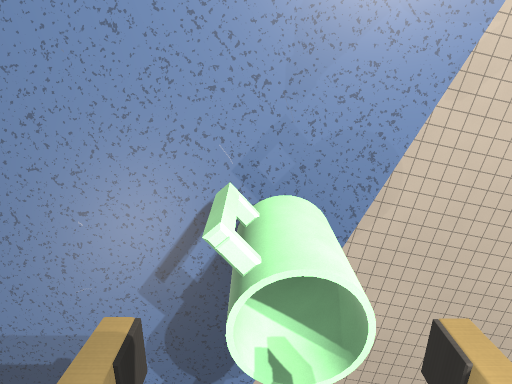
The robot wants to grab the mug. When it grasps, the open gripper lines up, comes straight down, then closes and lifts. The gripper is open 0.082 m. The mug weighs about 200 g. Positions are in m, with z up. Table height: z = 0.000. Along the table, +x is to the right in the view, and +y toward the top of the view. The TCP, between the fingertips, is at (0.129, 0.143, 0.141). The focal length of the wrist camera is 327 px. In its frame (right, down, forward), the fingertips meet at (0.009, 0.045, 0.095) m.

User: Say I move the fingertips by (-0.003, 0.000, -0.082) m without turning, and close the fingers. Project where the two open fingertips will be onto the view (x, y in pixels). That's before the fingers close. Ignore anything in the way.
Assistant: (188, 226) and (343, 227)

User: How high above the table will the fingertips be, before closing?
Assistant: 0.059 m

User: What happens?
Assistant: It's held firmly, and lifts cleanly.
